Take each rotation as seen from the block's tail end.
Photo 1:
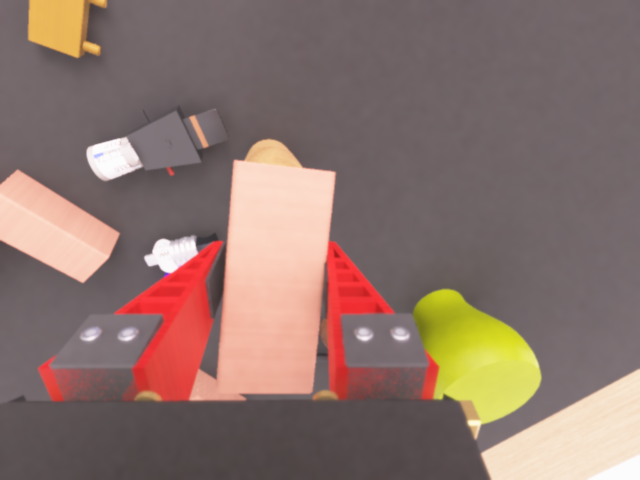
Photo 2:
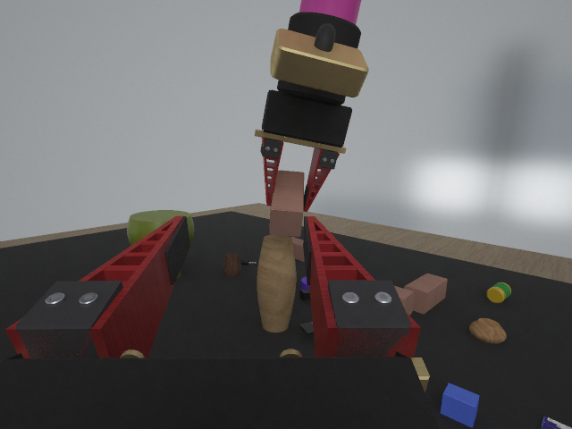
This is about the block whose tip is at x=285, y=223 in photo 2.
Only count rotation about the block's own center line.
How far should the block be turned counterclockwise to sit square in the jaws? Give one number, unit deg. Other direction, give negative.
10

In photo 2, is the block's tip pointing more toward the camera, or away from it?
Toward

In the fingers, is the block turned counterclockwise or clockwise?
Clockwise
